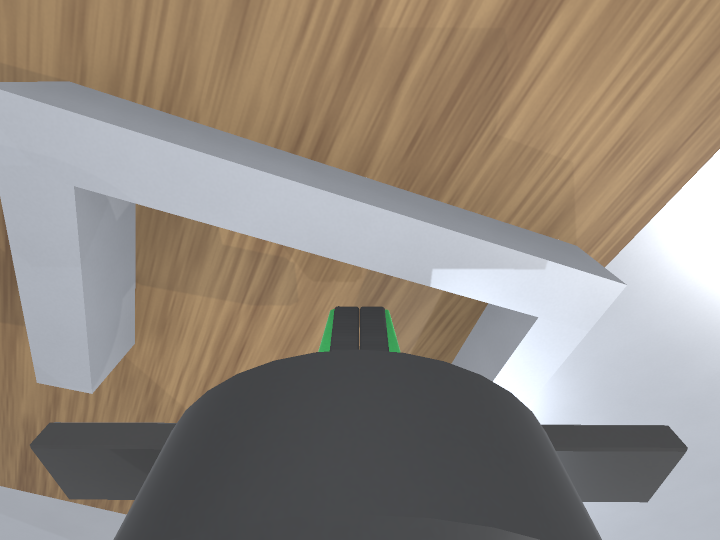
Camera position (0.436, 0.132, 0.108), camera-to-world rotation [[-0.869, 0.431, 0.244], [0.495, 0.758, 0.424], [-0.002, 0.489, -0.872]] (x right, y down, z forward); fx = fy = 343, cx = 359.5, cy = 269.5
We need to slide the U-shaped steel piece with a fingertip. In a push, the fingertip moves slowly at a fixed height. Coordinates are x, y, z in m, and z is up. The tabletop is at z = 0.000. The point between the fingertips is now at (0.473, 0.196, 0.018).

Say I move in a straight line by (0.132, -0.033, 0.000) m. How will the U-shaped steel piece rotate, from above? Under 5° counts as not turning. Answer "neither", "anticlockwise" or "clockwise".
neither

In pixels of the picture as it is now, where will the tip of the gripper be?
(21, 404)

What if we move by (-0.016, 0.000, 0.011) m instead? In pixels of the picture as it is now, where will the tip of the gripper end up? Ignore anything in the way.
(405, 334)
